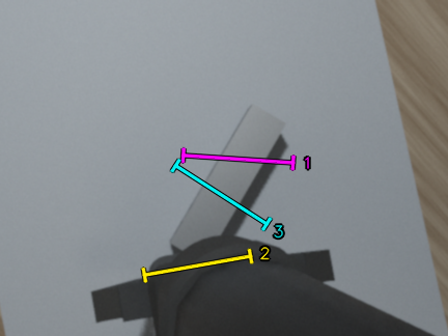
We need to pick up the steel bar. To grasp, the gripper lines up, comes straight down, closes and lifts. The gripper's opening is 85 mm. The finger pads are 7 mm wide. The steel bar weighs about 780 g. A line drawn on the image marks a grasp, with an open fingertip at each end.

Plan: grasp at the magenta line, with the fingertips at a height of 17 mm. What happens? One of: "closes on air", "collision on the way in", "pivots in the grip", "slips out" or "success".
pivots in the grip
